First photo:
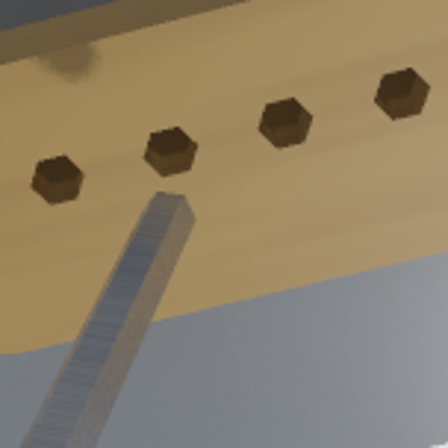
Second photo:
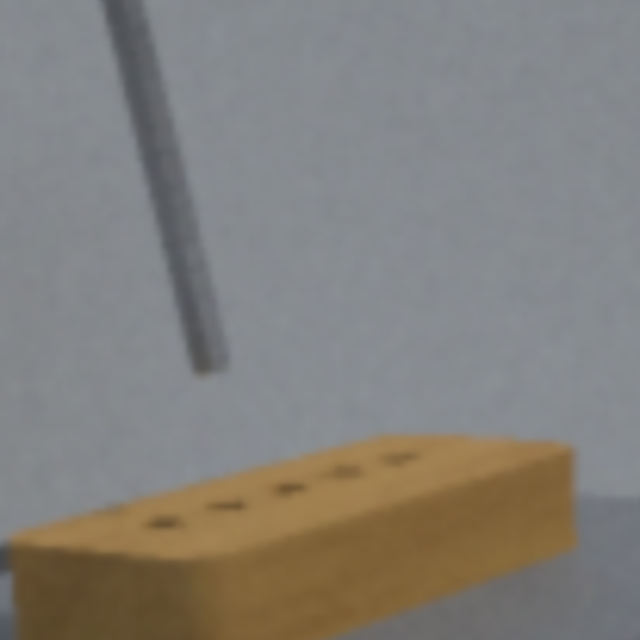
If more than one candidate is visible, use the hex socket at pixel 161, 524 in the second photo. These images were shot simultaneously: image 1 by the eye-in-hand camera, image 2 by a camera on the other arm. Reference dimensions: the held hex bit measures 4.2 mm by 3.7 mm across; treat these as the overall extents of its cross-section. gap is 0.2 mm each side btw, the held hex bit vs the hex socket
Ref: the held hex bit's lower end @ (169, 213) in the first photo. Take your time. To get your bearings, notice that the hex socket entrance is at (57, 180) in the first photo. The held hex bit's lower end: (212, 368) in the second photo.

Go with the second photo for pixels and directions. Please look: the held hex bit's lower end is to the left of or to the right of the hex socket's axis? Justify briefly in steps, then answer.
Tip at (212, 368), hex socket at (161, 524)
Gap along the axis ≈ 13.5 mm
Pushed straight in, it lands at (220, 507)
Its miss has a component of 60.3 px right
Scale that way ≈ 10.53 px/mm
Offset = 60.3 / 10.53 = 5.7 mm
Answer: right
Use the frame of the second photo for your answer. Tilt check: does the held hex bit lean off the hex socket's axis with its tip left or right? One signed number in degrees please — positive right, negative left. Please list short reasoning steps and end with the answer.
Tip at (212, 368)
30 mm back along its center line: (138, 67)
If it were straight, that would be at (191, 54)
The difference has a component of 54.0 px left
At about 10.8 px/mm, that's 54.0 / 10.8 = 5.0 mm
Its back end leans asin(5.0 / 30) = 10° that way, so its tip points right
Answer: 10
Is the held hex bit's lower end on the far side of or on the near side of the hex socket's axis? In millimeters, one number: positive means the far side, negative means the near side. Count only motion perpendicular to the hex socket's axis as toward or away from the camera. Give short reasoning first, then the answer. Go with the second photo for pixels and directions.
The second photo: tip at (212, 368), hex socket at (161, 524)
The first photo: tip at (169, 213), hex socket at (57, 180)
Let g be the gap along the axis, d the offset away from the second photo's camera, and s the offset to the right in the second photo
s ≈ 5.7 mm
In the second photo it looks 14.6 mm out along the axis: 0.98 g + 0.18 d = 14.6
In the first photo it looks 2.1 mm out along the axis: 0.36 g - 0.79 d + 0.5 s = 2.1
Solving: g = 13.6 mm, d = 7.1 mm
Answer: 7.1
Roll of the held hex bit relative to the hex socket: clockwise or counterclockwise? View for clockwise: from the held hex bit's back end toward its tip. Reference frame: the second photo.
clockwise
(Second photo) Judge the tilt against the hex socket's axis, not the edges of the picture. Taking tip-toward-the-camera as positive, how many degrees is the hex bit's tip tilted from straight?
-11 degrees
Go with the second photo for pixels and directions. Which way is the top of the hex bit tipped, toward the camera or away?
toward
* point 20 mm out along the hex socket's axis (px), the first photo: (52, 278)
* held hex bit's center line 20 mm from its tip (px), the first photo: (107, 343)
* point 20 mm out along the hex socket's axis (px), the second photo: (147, 311)
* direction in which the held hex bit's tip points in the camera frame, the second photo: [0.24, 0.86, 0.45]
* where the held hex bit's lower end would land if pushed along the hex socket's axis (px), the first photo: (162, 152)
